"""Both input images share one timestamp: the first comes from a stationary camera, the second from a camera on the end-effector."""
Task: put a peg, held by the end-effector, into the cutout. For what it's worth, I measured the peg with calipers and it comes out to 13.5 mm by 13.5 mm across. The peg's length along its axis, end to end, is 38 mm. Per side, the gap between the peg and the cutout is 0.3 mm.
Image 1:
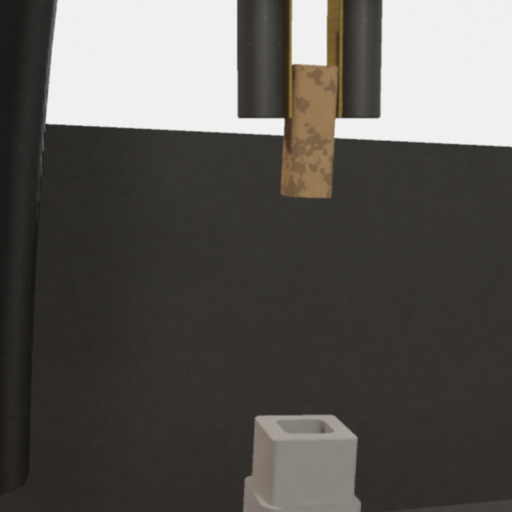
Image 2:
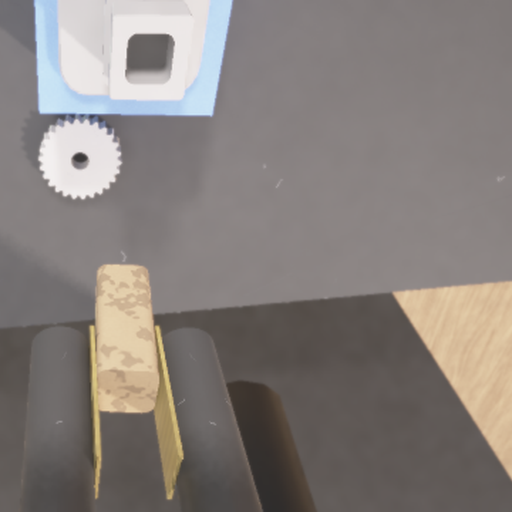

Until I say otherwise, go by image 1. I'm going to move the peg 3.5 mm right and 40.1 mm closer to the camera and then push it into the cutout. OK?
Yes. It's already straight, so go ahead.

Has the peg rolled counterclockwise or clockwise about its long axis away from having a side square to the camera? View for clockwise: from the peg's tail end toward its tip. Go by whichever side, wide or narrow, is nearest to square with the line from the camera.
Counterclockwise
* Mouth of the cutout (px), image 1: [305, 426]
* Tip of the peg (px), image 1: [305, 195]
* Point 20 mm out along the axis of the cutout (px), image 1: [309, 354]
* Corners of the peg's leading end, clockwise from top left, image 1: [279, 193], [321, 195], [333, 198], [288, 196]
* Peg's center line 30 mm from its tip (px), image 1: [310, 94]
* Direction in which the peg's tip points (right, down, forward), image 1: [-0.05, 0.99, 0.16]
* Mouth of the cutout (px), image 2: [149, 59]
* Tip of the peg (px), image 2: [121, 285]
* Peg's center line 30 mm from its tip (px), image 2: [124, 365]
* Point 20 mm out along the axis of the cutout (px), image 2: [153, 81]
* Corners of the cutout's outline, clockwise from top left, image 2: [127, 33], [176, 33], [170, 84], [124, 84]
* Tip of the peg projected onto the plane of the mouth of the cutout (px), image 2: [117, 182]
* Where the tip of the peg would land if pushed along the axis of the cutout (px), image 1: [294, 391]
